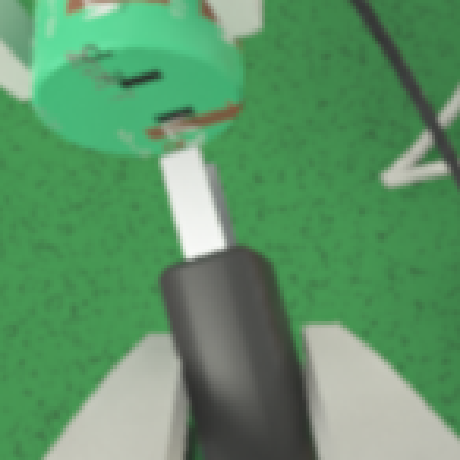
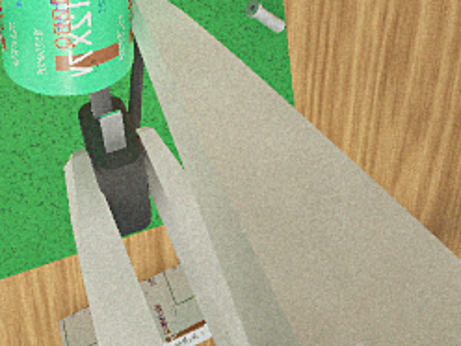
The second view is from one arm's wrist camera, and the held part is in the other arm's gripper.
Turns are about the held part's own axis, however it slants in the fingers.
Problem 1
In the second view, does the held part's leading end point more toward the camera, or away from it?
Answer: Toward
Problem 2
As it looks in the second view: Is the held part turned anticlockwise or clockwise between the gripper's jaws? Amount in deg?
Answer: 10° clockwise
